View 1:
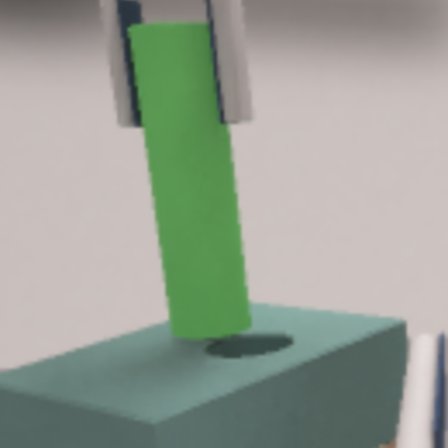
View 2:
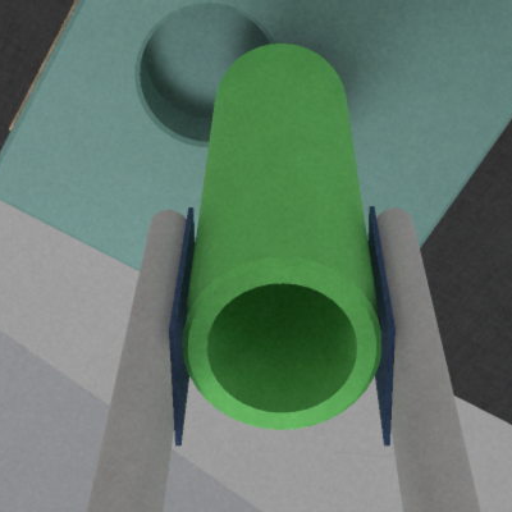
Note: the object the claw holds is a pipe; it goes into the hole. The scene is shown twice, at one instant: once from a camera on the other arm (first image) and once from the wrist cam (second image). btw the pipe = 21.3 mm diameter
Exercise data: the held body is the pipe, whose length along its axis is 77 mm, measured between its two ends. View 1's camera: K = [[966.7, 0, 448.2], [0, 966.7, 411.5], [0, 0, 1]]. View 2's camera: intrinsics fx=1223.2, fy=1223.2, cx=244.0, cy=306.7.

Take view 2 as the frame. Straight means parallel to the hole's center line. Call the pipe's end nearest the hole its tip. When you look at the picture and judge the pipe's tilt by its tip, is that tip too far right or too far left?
The tip is too far right.
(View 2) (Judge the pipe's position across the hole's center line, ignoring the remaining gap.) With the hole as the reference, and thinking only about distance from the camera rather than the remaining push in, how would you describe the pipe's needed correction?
Closer to the camera
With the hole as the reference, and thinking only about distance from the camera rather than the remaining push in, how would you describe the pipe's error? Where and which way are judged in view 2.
Further from the camera than the target
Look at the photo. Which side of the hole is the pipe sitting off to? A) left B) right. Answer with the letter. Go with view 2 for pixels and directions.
B
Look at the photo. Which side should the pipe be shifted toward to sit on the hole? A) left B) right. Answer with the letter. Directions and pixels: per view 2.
A
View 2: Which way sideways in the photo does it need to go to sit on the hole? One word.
left
